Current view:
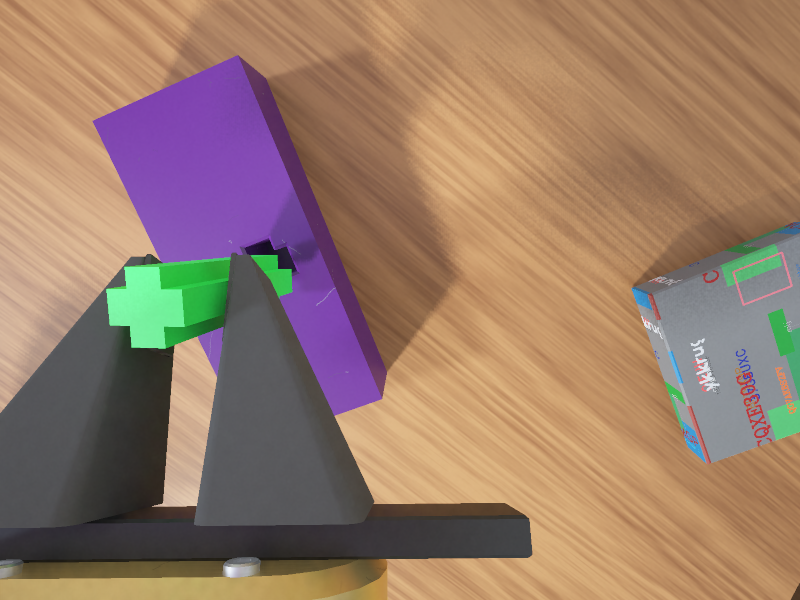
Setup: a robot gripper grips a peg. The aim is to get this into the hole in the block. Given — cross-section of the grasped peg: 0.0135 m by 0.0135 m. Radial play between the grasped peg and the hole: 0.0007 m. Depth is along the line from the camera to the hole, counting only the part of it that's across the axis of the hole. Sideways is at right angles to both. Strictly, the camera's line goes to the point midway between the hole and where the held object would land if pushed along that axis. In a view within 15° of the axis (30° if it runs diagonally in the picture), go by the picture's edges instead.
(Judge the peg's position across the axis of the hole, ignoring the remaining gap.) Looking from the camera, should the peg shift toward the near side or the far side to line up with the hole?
Far side
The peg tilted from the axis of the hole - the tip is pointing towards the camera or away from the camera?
towards
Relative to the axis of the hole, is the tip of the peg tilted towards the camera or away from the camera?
towards
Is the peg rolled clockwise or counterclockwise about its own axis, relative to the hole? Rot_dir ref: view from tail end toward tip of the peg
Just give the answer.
clockwise
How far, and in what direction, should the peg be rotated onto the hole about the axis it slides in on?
20 degrees counterclockwise
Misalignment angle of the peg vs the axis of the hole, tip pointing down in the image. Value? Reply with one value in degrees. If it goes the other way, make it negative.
6
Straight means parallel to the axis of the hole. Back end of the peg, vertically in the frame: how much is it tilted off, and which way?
6°, up
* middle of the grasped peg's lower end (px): x=267, y=280
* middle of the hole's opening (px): x=266, y=268
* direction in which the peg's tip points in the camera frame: [0.14, -0.14, 0.98]
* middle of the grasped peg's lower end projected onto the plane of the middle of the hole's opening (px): x=274, y=276
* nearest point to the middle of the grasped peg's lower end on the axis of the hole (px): x=258, y=271
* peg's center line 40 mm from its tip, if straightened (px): x=196, y=316
